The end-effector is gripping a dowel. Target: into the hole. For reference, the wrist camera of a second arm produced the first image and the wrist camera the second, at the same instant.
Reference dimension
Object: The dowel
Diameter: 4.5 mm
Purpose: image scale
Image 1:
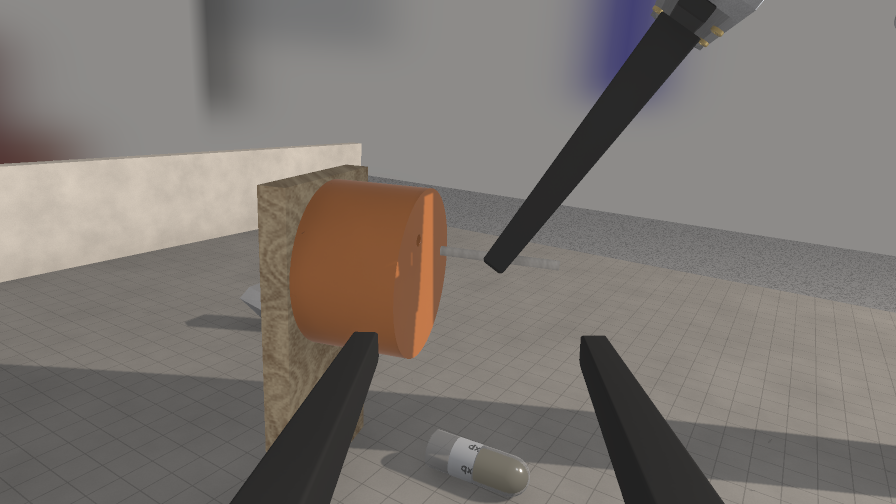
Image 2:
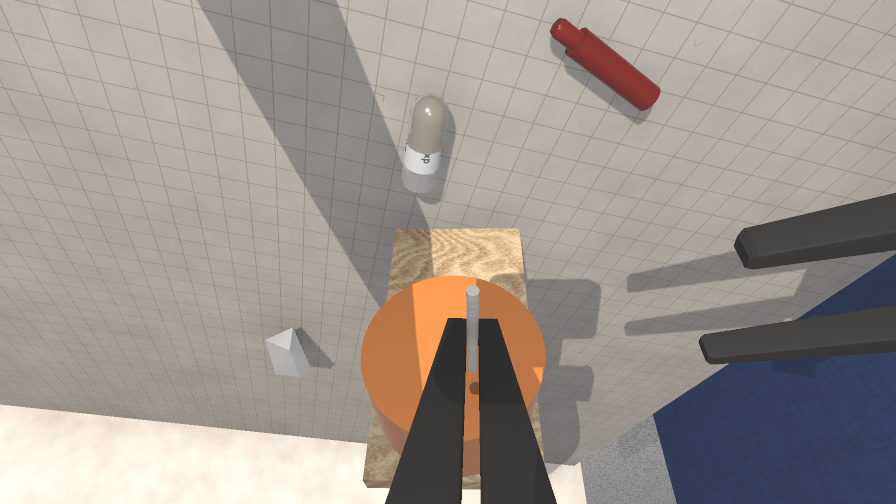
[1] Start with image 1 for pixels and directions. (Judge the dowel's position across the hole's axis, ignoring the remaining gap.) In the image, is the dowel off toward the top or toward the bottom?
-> Bottom
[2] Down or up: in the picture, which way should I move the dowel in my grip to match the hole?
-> up
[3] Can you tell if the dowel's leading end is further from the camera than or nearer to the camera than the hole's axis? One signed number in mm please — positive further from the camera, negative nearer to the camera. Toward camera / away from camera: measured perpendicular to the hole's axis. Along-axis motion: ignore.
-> 2.6
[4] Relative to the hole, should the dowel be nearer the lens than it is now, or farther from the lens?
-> Nearer
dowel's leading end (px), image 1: (441, 250)
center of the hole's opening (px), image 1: (418, 240)
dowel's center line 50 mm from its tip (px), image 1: (547, 264)
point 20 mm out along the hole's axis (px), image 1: (459, 245)
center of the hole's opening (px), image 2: (475, 387)
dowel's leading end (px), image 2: (472, 367)
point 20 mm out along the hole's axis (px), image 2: (476, 366)
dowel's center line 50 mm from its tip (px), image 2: (472, 300)
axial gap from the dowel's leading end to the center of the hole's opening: 10.8 mm
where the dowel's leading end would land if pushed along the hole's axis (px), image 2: (472, 379)
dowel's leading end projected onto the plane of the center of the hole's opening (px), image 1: (419, 247)
